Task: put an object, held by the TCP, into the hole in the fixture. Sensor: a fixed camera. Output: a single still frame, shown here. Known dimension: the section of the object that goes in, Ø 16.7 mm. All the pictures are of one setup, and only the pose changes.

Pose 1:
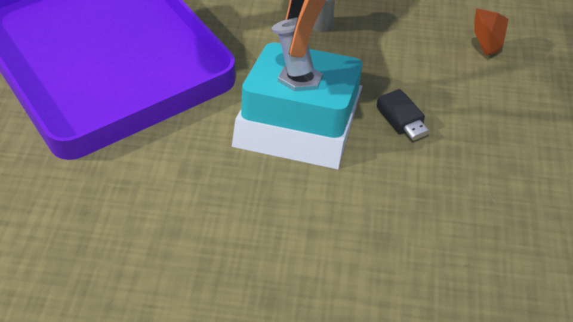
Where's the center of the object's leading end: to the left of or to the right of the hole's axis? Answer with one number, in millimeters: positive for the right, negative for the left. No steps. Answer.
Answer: 0.0

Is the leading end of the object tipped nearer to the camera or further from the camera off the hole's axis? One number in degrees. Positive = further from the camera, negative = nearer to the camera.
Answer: -9

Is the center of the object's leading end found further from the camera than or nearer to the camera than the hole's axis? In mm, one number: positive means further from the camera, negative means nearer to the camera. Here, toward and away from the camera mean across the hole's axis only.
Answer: 0.1

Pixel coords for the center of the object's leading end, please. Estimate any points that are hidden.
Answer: x=300, y=70

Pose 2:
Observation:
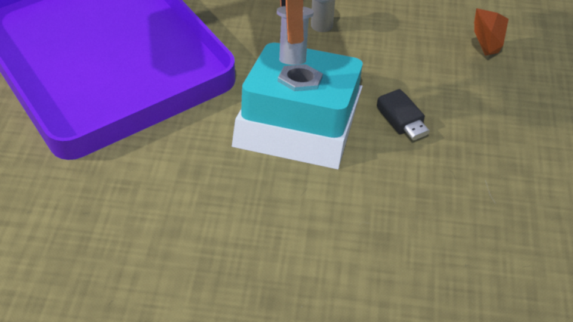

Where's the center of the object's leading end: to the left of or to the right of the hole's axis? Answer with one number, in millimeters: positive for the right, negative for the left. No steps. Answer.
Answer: -5.8

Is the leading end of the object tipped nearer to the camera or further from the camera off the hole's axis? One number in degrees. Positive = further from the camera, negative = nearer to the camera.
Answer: -11

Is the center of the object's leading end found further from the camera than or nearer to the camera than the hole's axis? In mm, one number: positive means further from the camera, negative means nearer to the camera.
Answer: -5.8

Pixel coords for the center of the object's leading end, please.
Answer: x=292, y=60

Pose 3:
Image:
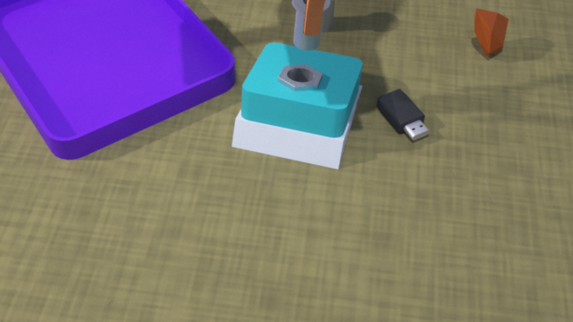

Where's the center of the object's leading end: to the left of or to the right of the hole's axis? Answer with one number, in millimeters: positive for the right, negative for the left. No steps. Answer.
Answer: 1.7

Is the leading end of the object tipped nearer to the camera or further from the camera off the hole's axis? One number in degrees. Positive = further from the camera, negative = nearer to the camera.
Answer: 12

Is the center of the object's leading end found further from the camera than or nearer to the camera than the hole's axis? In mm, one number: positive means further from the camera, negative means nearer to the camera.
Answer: 0.9

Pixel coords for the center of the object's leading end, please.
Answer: x=306, y=41

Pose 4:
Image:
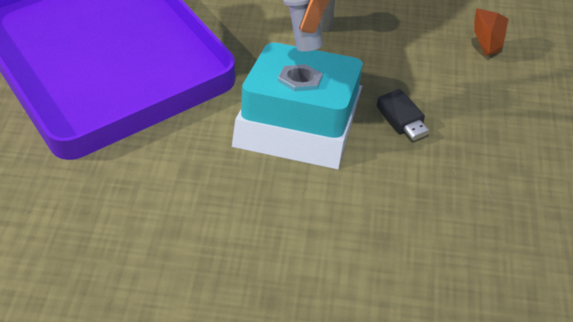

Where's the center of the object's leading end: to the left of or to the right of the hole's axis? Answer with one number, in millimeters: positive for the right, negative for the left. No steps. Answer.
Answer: 4.1

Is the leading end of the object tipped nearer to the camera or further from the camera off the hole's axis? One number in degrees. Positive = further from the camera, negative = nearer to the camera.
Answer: -9

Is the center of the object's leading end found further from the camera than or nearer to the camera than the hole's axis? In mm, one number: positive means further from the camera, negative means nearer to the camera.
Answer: -4.9

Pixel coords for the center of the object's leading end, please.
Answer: x=310, y=46

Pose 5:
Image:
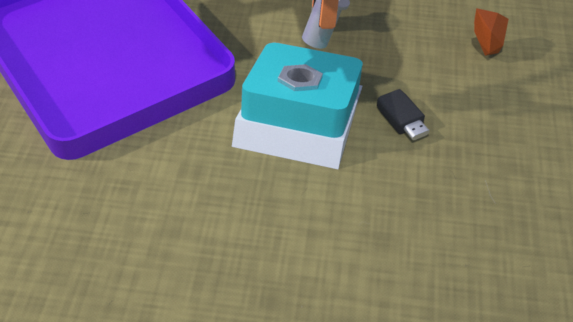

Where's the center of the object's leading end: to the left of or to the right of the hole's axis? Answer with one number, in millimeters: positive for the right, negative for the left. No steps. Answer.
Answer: 6.6

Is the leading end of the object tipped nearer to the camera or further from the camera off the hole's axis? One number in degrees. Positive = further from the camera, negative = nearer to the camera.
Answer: 1

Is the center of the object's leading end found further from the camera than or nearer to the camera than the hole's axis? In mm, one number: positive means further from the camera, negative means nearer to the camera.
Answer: 1.9

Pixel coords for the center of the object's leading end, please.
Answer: x=314, y=40

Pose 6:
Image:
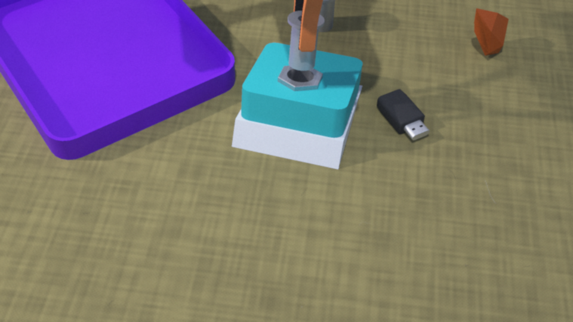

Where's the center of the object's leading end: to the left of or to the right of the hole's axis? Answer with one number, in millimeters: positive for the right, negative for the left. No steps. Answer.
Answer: 0.0

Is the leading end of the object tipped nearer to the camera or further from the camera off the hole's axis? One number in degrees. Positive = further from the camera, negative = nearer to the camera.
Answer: 0

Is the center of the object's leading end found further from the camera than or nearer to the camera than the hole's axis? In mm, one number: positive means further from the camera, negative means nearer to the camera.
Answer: 0.0

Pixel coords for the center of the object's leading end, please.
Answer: x=301, y=64
